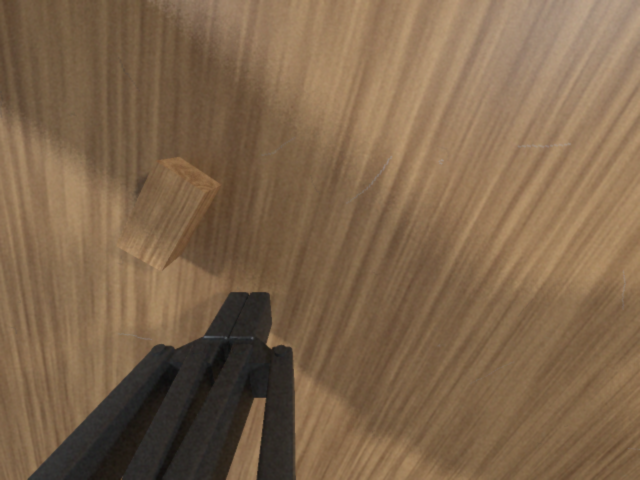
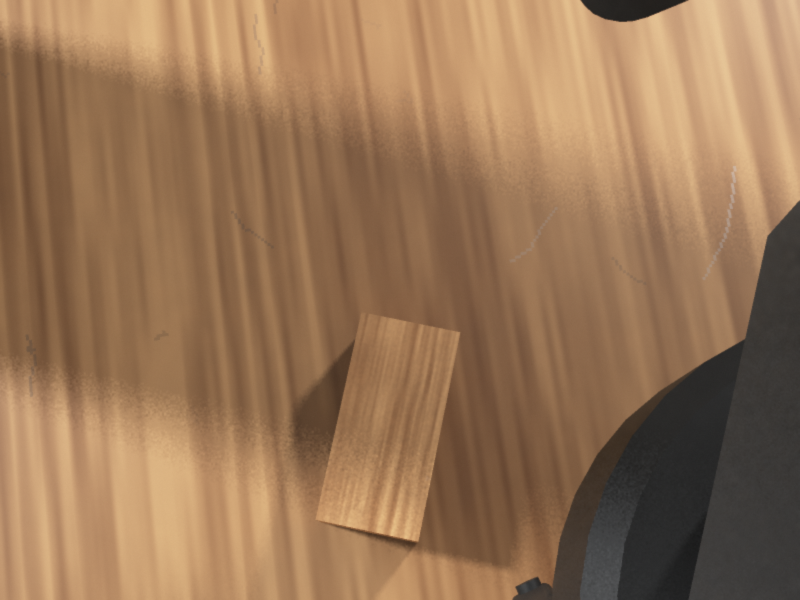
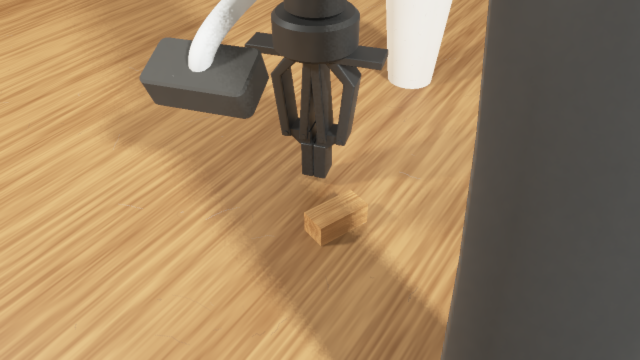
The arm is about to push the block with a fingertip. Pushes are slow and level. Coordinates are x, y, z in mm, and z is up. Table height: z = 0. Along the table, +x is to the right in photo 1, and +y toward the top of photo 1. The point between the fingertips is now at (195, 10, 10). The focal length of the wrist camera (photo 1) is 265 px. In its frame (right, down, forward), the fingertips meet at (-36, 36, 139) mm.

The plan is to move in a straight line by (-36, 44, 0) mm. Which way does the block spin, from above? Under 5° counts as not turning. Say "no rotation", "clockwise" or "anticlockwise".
clockwise

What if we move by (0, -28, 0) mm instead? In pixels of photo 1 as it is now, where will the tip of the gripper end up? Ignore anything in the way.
(256, 350)
